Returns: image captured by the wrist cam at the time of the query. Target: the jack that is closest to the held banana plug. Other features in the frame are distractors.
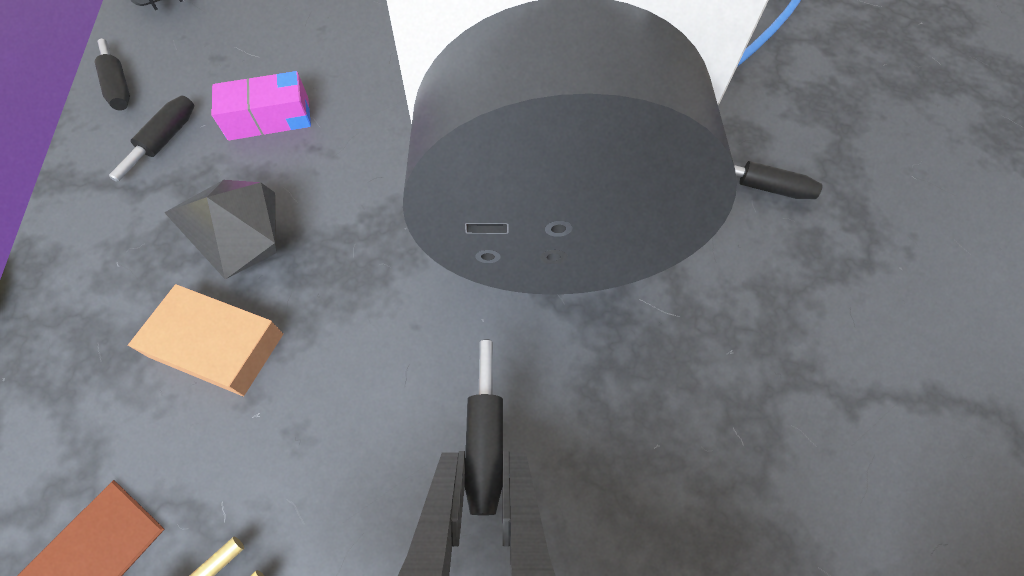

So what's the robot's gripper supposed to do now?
It's lined up and straight, so slide it straight in.

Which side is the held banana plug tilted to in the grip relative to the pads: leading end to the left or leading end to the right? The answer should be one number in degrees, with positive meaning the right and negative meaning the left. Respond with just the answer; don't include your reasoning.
0

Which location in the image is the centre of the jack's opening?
(487, 256)

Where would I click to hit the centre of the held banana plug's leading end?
(486, 340)

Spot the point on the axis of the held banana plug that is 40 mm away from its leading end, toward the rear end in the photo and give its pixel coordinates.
(483, 480)

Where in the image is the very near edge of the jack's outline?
(488, 252)

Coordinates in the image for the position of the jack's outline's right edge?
(494, 256)

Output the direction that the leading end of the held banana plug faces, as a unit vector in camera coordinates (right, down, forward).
[0.00, -0.88, 0.47]

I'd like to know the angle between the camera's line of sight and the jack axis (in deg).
59°

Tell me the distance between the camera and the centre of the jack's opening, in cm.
17.1 cm

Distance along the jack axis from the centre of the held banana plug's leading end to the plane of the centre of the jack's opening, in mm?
29.7 mm

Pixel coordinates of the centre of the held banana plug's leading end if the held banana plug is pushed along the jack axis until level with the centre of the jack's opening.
(487, 256)

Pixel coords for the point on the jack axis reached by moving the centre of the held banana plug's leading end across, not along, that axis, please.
(486, 340)
